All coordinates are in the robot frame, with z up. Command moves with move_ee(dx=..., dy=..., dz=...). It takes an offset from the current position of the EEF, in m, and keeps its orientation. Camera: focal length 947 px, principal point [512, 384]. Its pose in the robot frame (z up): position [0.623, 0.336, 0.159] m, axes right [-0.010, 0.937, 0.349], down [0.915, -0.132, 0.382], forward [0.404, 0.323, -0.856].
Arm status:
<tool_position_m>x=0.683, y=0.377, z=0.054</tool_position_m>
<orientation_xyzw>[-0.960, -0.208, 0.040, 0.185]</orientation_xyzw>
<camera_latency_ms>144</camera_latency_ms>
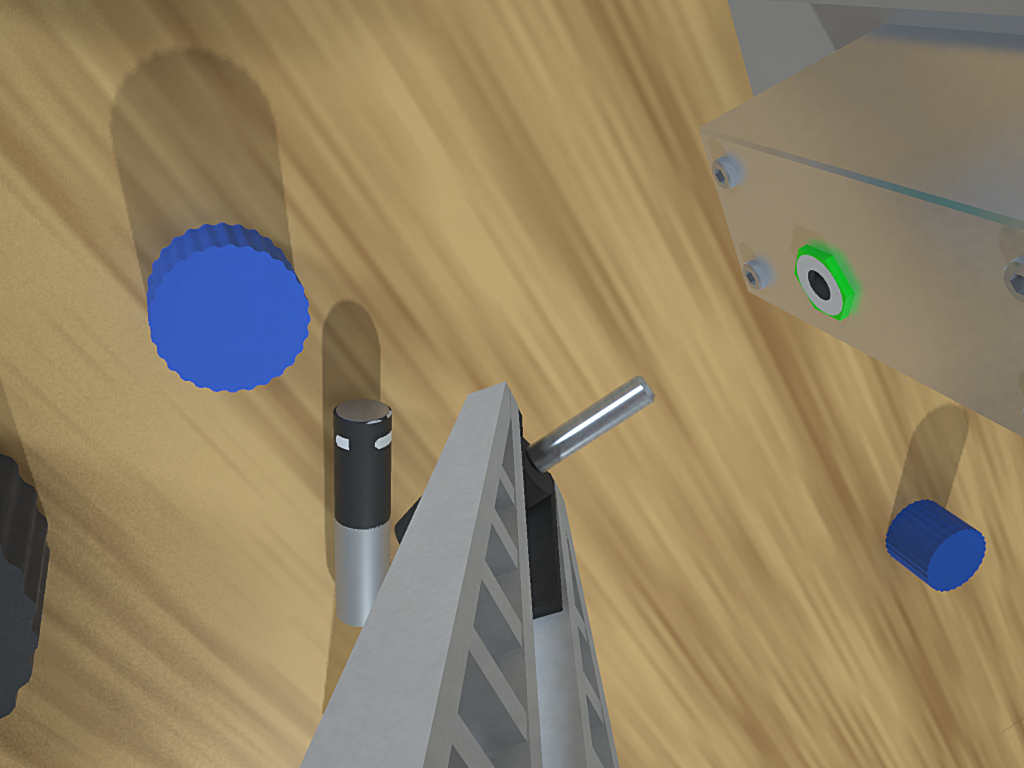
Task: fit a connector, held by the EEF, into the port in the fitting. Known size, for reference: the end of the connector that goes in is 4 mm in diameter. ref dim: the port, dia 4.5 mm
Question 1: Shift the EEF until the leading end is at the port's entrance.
move_ee(dx=-0.011, dy=0.024, dz=0.000)

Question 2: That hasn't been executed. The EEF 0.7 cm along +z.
move_ee(dx=0.000, dy=0.000, dz=0.007)
